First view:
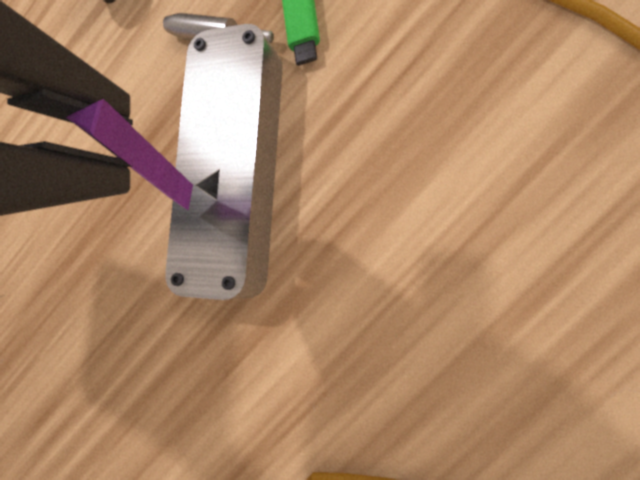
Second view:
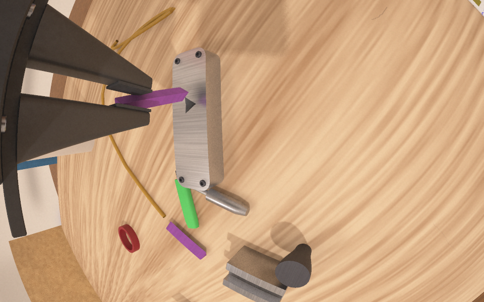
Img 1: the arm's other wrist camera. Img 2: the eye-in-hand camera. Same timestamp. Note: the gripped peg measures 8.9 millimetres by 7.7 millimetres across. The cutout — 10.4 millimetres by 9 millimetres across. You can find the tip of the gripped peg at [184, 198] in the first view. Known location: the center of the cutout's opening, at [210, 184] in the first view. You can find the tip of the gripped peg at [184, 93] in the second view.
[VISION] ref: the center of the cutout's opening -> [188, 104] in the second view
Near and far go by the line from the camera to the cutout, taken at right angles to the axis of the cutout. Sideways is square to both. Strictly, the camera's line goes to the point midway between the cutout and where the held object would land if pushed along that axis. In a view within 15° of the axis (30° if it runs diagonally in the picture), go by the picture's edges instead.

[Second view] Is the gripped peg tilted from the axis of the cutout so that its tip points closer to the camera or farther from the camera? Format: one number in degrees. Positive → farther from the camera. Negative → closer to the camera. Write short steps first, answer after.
Tip at [184, 93]
30 mm back along its center line: [140, 100]
If it were straight, that would be at [144, 88]
The difference has a component of 3.4 px farther from the camera
At about 1.03 px/mm, that's 3.4 / 1.03 = 3.3 mm
Its back end leans asin(3.3 / 30) = 6° that way, so its tip points closer to the camera
Answer: -6
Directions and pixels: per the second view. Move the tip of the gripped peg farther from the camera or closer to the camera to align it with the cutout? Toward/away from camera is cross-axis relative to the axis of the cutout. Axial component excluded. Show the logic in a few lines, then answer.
The second view: tip at [184, 93], cutout at [188, 104]
The first view: tip at [184, 198], cutout at [210, 184]
Let g be the gap along the axis, d the offset away from the second view's camera, and s the offset downward in the second view
s ≈ -6.9 mm
In the second view it looks 3.4 mm out along the axis: 0.69 g + 0.72 d + 0.03 s = 3.4
In the first view it looks 5.7 mm out along the axis: 0.59 g - 0.79 d + 0.14 s = 5.7
Solving: g = 7.9 mm, d = -2.5 mm
Answer: farther
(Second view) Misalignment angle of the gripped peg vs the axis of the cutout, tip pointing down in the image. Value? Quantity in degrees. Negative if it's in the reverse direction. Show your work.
Tip at [184, 93]
30 mm back along its center line: [140, 100]
If it were straight, that would be at [144, 88]
The difference has a component of 12.4 px down in the image
At about 1.93 px/mm, that's 12.4 / 1.93 = 6.4 mm
Its back end leans asin(6.4 / 30) = 12° that way, so its tip points up in the image
Answer: -12
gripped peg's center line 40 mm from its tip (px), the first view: [97, 126]
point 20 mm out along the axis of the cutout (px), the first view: [170, 167]
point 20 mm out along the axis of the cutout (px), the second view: [165, 103]
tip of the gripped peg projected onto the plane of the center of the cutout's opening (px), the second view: [192, 94]
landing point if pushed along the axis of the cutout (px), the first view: [198, 203]
